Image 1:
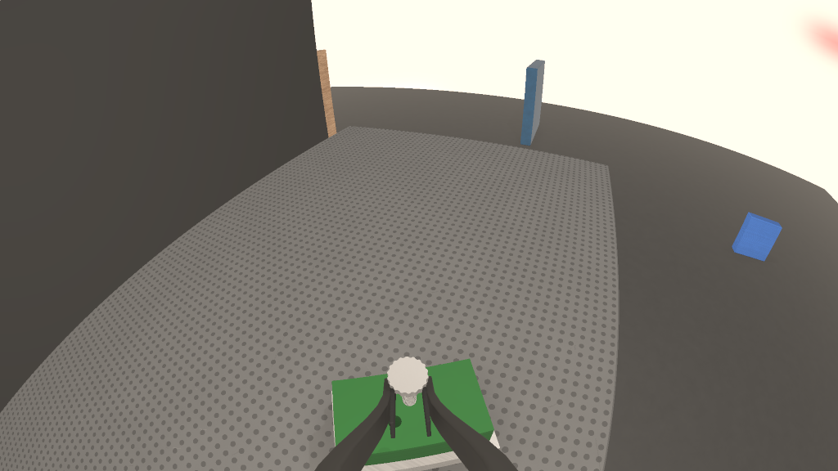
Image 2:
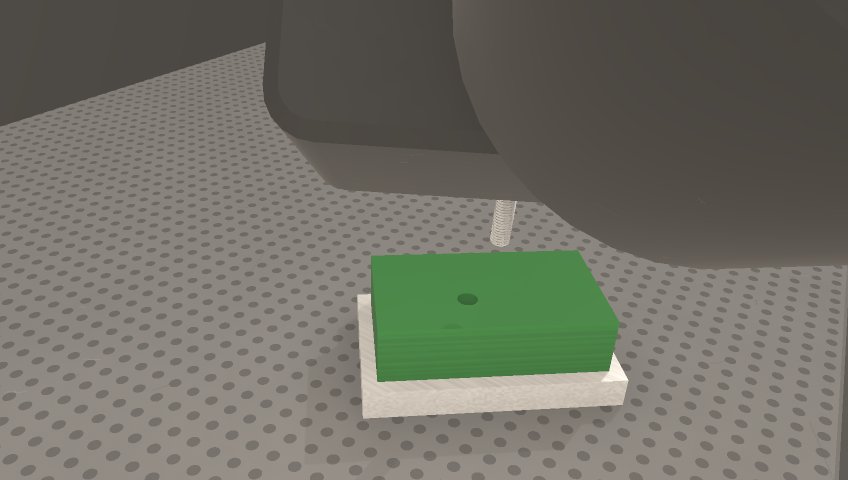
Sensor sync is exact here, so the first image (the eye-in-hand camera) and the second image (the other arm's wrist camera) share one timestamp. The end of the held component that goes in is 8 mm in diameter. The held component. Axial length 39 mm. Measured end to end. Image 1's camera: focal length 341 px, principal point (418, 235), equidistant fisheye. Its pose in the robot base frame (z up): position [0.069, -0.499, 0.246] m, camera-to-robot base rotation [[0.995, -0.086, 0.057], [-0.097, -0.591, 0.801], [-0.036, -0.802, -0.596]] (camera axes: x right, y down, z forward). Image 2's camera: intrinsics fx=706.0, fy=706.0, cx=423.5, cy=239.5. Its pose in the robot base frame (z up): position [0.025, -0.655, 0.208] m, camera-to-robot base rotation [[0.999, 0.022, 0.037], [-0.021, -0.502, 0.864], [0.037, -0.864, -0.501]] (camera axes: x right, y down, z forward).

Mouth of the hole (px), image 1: (394, 421)
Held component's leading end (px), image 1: (409, 399)
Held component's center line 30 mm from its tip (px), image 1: (408, 381)
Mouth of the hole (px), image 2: (467, 299)
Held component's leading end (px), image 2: (499, 240)
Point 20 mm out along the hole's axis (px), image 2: (471, 258)
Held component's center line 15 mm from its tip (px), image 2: (504, 210)
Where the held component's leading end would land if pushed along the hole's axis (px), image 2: (493, 297)
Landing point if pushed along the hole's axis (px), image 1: (412, 418)
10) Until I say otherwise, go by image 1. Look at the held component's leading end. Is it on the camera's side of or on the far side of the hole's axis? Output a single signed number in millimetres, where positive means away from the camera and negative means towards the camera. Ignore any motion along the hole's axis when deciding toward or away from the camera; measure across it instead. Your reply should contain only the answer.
0
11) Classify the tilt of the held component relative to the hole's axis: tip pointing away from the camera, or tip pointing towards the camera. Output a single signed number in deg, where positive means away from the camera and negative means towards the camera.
8
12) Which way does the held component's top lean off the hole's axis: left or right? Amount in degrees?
Right, 1 degree
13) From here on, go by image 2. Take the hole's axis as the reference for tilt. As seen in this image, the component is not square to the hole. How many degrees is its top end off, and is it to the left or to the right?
2 degrees, to the right
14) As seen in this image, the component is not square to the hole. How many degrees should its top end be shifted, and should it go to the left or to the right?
2 degrees, to the left
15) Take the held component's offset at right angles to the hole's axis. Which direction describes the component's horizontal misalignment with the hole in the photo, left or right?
Right
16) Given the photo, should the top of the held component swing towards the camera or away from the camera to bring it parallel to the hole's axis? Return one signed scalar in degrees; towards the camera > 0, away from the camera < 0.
-8
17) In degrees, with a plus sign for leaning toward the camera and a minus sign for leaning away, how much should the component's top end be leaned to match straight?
-8°
